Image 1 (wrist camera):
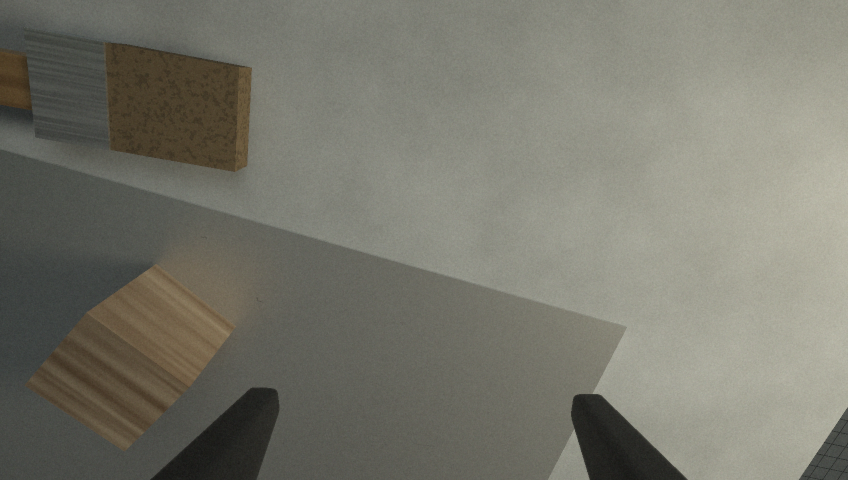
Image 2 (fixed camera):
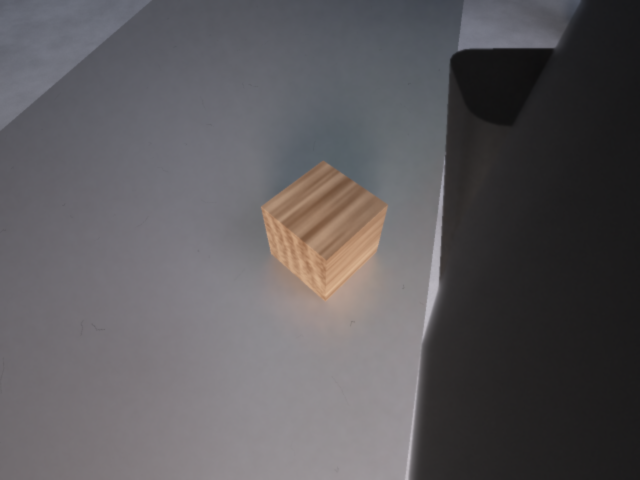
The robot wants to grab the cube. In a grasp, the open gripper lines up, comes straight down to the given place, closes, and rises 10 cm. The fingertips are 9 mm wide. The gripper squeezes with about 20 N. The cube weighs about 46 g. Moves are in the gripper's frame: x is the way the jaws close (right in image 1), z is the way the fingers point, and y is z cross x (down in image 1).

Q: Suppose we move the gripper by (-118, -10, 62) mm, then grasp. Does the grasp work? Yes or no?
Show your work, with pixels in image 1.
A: Open fingertips: (5, 259) and (201, 263)
Their height above the table: 25 mm
Way in: clear.
Between the pads: nothing. They close 7 mm to the side of it.
Answer: No

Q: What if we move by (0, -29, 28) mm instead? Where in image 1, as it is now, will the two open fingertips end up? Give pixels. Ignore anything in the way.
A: (299, 250) and (555, 254)

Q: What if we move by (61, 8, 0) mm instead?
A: (523, 430) and (812, 436)

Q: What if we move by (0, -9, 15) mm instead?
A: (294, 335) and (561, 340)

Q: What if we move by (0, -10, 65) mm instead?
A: (329, 261) and (525, 264)

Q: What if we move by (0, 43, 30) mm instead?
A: (318, 445) and (530, 449)

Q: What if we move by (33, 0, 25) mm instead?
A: (414, 345) and (657, 350)

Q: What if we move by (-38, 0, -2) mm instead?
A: (119, 403) and (416, 409)
